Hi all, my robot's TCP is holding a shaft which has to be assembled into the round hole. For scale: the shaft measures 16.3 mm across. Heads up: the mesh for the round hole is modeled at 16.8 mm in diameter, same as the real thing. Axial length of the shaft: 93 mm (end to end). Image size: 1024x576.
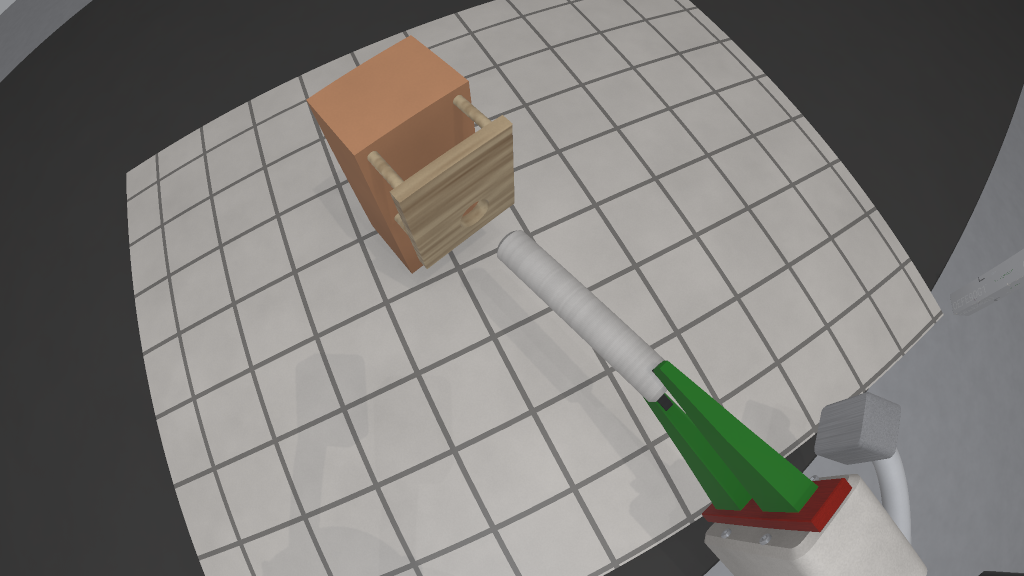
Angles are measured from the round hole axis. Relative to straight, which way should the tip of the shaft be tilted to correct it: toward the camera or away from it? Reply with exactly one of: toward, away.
toward

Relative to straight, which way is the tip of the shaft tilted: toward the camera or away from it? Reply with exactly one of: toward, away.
away

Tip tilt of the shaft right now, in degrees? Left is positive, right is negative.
+3°

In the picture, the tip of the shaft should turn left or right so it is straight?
right

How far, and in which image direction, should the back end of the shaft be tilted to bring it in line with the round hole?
3° to the left

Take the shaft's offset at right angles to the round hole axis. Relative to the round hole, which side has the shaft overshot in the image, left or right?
Right

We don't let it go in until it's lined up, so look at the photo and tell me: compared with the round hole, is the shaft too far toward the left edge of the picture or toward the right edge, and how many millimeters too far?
Toward the right edge, 1.8 mm

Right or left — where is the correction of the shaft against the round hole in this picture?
Left
